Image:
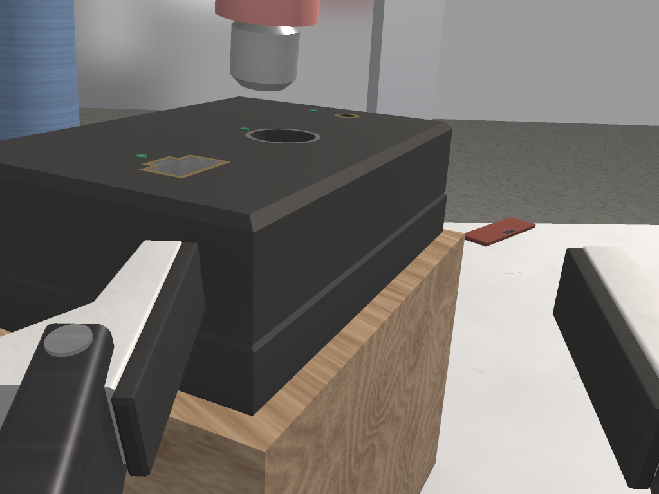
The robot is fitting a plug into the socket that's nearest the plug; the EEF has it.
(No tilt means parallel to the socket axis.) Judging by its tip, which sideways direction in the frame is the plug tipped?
Left
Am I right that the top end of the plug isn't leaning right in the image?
No
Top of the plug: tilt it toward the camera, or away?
Away
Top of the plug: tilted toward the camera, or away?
Toward
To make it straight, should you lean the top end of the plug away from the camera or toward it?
away
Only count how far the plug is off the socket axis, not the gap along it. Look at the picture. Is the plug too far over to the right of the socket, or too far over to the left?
left
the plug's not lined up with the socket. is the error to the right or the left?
to the left
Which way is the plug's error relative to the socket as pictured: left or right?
Left
